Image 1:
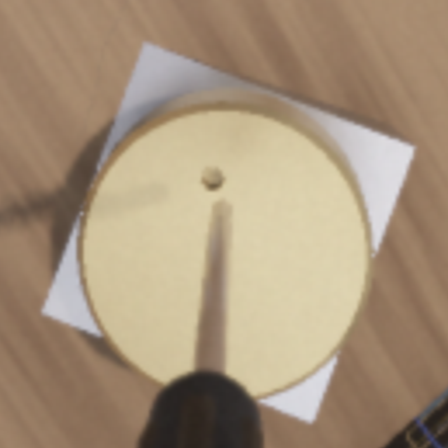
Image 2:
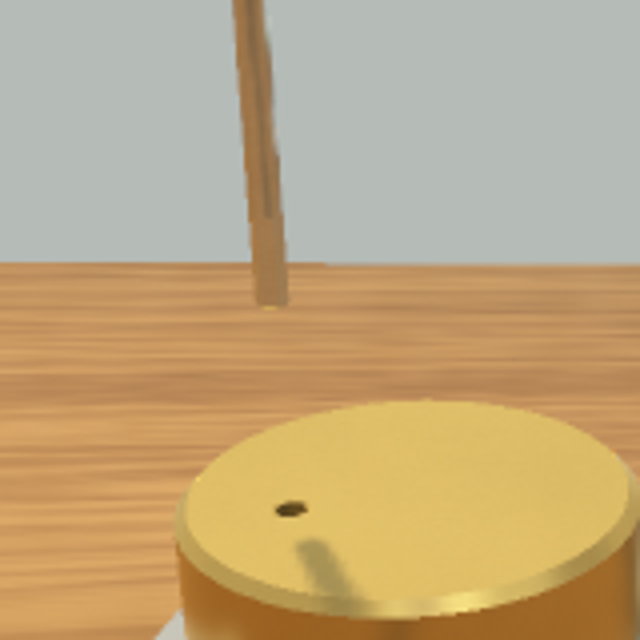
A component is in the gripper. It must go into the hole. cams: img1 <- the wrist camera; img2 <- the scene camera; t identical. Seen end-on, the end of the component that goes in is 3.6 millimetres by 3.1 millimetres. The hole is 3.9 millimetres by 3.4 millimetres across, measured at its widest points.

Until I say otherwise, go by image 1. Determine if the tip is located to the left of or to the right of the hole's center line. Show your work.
Tip at (221, 210), hole at (212, 179)
Gap along the axis ≈ 22.4 mm
Pushed straight in, it lands at (227, 177)
Its miss has a component of 15.0 px right
Scale that way ≈ 5.94 px/mm
Offset = 15.0 / 5.94 = 2.5 mm
So: Right
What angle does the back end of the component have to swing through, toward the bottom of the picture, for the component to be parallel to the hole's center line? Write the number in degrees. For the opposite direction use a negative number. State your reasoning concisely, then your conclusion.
Tip at (221, 210)
50 mm back along its center line: (213, 318)
If it were straight, that would be at (202, 316)
The difference has a component of 1.8 px toward the bottom of the picture
At about 8.79 px/mm, that's 1.8 / 8.79 = 0.2 mm
Its back end leans asin(0.2 / 50) = 0° that way
So: 0
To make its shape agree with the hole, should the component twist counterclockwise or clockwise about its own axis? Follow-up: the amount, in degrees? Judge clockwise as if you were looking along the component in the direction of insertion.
Can't tell exactly from this view: probably between 49 degrees clockwise and 10 degrees clockwise. A closer look or another angle would help.
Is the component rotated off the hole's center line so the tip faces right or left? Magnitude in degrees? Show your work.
Tip at (221, 210)
50 mm back along its center line: (213, 318)
If it were straight, that would be at (202, 316)
The difference has a component of 10.4 px right
At about 8.63 px/mm, that's 10.4 / 8.63 = 1.2 mm
Its back end leans asin(1.2 / 50) = 1° that way, so its tip points left
So: 1 degree left
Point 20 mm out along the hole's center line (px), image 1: (206, 208)
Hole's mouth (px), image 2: (291, 508)
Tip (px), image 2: (272, 304)
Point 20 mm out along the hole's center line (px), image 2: (277, 335)
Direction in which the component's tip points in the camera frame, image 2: [0.05, 0.85, 0.52]
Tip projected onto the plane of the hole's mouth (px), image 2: (287, 498)
